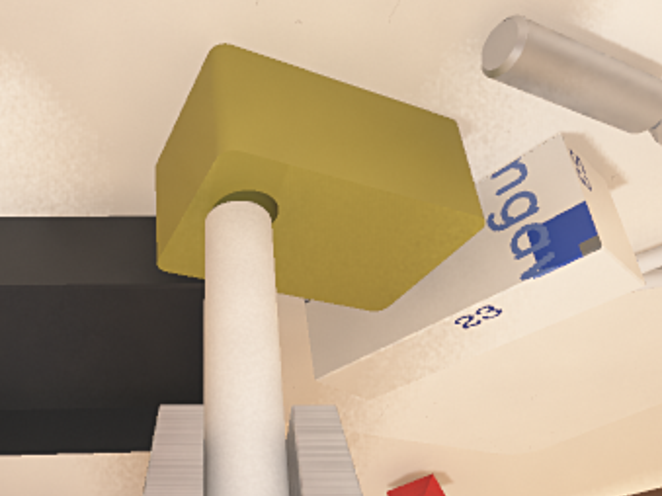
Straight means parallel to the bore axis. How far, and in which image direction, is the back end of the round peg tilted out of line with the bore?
2.2° to the left
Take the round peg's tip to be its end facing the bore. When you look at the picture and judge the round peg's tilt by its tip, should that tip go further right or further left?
The tip should go further left.
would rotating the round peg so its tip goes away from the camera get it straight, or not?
no
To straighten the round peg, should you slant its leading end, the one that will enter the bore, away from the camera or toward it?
toward
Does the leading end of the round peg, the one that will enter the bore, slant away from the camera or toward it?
away
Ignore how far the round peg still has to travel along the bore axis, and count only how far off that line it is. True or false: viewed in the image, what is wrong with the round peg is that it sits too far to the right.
False
